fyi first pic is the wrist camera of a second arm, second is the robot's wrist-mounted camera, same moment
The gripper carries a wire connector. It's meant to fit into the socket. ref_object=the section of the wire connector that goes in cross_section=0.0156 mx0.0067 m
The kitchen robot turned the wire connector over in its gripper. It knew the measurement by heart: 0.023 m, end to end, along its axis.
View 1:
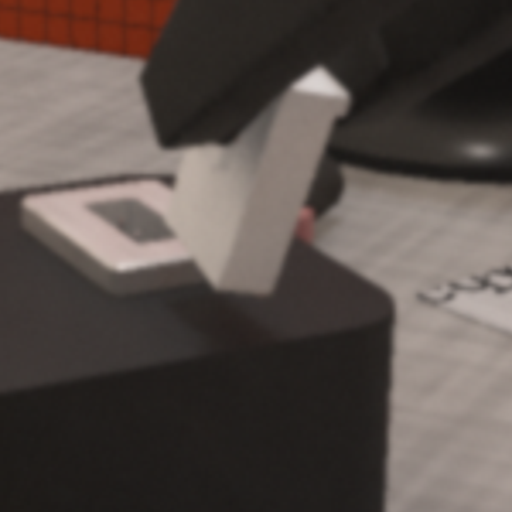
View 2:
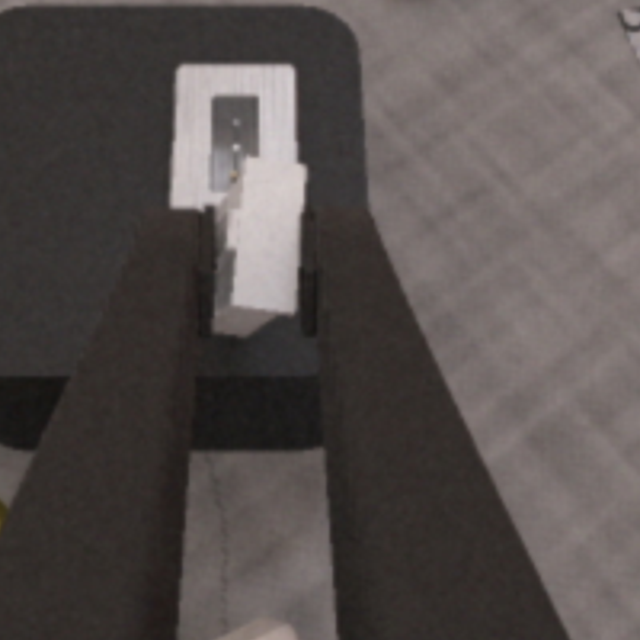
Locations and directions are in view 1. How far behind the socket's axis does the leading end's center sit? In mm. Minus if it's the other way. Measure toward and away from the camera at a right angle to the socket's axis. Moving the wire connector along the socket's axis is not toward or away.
-18.9
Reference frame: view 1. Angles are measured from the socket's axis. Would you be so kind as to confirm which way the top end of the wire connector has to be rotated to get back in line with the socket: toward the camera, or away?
Away
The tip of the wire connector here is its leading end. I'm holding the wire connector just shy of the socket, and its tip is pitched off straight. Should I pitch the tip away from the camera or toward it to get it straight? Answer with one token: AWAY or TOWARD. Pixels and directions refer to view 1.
TOWARD
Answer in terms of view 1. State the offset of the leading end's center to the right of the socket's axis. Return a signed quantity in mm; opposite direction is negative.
8.7
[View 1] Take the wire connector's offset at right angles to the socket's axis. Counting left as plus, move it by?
8.7 mm
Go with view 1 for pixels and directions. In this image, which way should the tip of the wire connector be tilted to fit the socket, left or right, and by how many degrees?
Right, 17 degrees
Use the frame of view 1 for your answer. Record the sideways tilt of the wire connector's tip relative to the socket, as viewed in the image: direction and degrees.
Left, 17°
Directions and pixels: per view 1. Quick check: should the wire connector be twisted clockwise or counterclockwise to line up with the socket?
counterclockwise
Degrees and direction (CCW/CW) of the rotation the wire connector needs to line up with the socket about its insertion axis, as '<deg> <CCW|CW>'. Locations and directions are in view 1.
4 CCW
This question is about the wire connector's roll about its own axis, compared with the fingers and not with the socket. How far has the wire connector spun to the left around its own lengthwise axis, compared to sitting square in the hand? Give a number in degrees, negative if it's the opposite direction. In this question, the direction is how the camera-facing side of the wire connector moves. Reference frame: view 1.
5
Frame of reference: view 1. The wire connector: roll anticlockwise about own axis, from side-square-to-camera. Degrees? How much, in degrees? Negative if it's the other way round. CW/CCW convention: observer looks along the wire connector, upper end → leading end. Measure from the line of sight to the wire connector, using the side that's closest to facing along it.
30
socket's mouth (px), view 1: (136, 219)
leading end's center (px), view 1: (215, 257)
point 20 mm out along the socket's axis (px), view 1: (134, 45)
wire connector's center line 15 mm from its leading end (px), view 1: (260, 128)
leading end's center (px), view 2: (229, 273)
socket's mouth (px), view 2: (235, 142)
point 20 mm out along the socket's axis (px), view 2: (232, 64)
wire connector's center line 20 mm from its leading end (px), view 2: (264, 239)
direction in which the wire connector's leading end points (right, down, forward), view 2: [-0.22, 0.36, 0.91]
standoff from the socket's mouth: 2.2 mm
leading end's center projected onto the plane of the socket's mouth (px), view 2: (229, 280)
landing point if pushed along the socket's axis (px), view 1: (215, 277)
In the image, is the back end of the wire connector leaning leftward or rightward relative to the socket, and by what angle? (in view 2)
Rightward, 12°
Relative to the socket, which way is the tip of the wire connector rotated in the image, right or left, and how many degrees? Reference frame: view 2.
Left, 12 degrees
